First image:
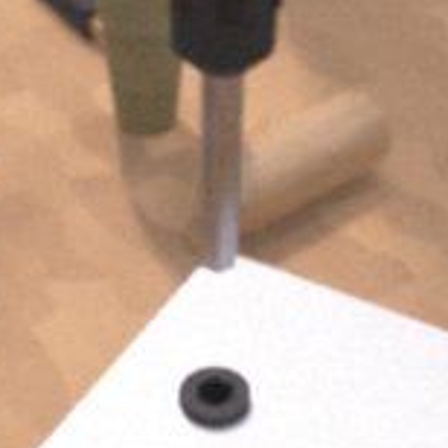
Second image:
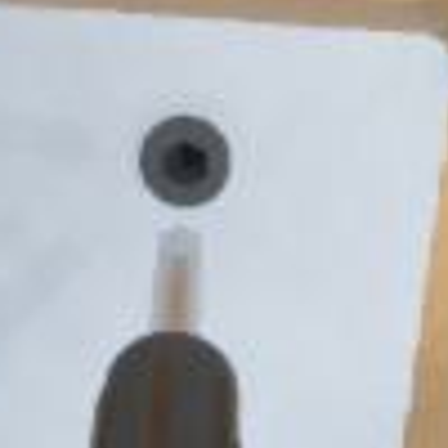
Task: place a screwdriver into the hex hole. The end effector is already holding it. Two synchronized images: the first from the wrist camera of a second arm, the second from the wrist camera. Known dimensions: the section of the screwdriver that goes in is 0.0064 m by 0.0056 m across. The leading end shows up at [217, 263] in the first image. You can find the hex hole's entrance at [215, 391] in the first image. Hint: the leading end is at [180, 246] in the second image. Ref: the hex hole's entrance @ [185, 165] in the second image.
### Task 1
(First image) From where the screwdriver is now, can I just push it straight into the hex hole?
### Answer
Yes. It's lined up and straight, so guide it straight in.
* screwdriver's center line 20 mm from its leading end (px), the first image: [220, 159]
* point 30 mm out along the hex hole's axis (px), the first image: [218, 259]
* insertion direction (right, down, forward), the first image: [-0.01, 0.71, 0.70]
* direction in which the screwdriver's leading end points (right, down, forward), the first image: [-0.01, 0.71, 0.70]
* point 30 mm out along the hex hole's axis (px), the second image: [180, 249]
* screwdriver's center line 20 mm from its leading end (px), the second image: [176, 313]
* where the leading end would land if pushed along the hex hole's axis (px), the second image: [185, 165]
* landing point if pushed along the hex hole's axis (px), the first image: [215, 391]
